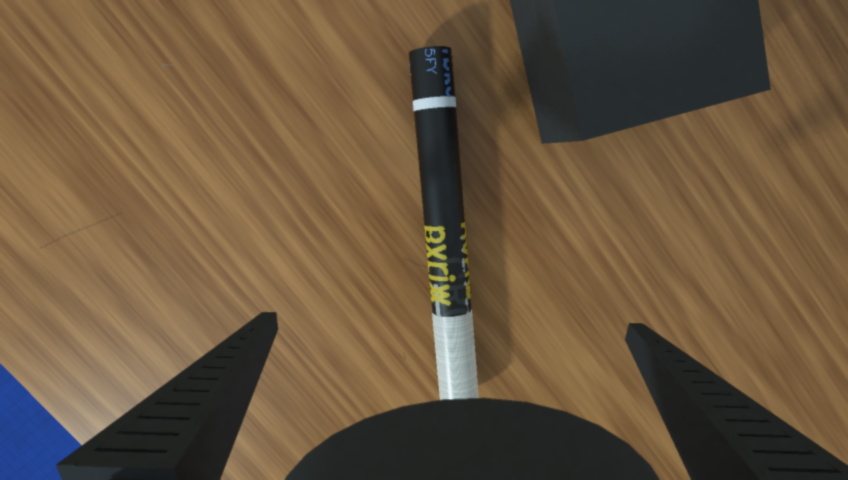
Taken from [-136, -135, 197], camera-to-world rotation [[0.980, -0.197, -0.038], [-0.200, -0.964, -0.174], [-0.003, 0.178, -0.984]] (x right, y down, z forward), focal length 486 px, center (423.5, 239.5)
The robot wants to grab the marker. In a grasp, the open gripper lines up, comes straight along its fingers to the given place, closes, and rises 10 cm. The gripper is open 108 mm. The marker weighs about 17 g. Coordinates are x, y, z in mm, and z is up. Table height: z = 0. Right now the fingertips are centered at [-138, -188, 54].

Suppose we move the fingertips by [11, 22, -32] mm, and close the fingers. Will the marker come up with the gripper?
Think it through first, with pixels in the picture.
Open fingertips: [317, 228] and [613, 237]
Their height above the table: 22 mm
Way in: clear.
Between the pads: nothing. They close 5 mm short of it.
Answer: No
